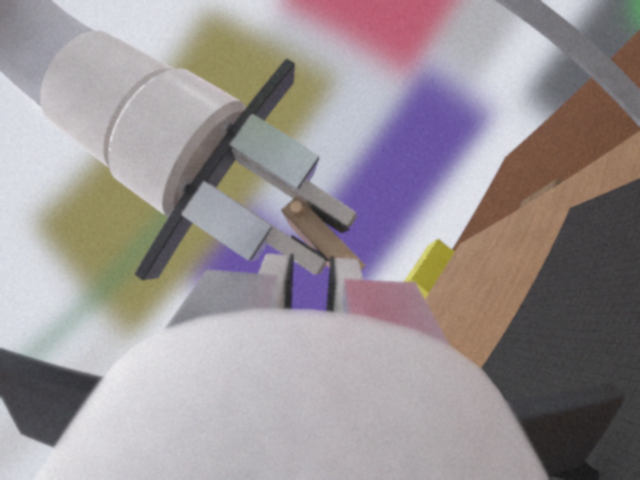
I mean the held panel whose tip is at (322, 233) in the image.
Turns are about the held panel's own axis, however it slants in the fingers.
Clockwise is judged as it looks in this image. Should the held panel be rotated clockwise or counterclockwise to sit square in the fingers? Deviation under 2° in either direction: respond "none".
Counterclockwise
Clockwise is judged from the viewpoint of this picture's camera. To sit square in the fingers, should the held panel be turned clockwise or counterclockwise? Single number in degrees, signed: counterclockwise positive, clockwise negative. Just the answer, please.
14
